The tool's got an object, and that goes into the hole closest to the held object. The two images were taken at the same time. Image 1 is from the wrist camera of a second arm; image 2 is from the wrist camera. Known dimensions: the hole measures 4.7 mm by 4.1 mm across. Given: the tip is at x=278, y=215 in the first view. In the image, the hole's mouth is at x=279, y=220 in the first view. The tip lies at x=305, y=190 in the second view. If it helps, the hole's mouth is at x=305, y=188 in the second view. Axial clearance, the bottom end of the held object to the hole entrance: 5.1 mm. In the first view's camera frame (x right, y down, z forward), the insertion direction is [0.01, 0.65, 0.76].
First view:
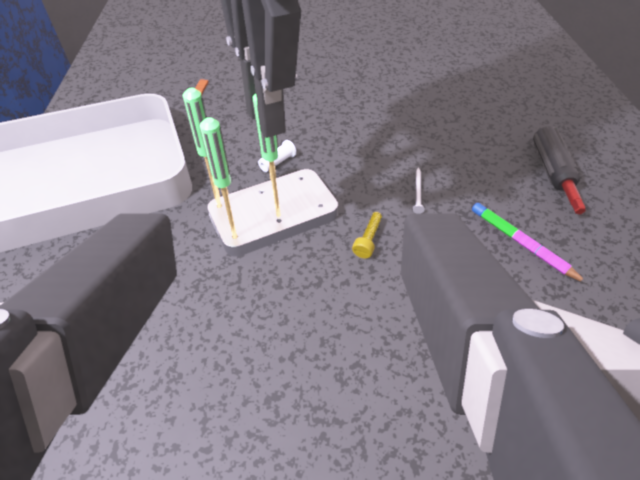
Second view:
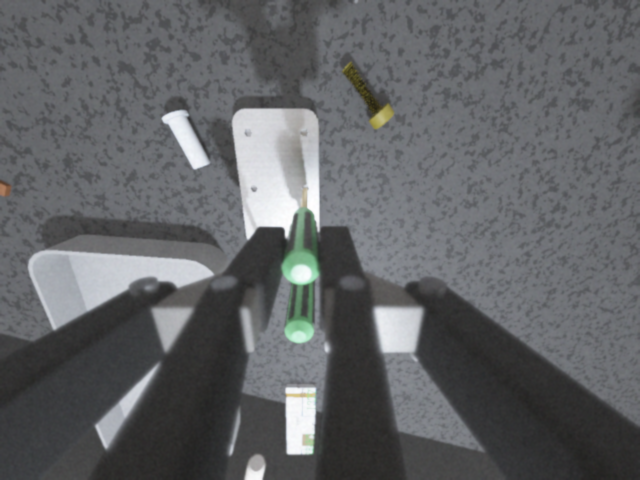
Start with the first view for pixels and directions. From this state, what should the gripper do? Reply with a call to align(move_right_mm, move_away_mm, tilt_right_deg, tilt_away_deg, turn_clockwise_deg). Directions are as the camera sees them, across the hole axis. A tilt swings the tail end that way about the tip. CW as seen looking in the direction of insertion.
align(0.0, 0.0, 1, 2, 0)
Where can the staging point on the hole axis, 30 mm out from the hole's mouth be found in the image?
x=275, y=191
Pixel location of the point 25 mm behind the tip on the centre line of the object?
x=275, y=191
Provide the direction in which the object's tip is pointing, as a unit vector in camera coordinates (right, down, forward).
[0.02, 0.63, 0.78]
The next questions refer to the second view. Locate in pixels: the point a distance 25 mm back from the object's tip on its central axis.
x=304, y=199
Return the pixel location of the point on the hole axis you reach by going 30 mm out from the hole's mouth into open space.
x=303, y=198
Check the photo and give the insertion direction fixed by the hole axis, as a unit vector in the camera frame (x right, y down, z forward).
[-0.02, -0.39, 0.92]
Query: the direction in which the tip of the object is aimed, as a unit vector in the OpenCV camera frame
[-0.04, -0.41, 0.91]
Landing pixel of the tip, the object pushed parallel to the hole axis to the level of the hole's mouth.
x=305, y=188
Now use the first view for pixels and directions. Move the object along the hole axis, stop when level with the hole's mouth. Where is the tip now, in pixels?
x=279, y=220
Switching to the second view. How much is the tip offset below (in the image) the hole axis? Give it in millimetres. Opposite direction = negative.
0.0
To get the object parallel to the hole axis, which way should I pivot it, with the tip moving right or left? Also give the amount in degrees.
1° right
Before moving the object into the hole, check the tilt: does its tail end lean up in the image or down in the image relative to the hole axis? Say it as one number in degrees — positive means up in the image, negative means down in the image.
-1
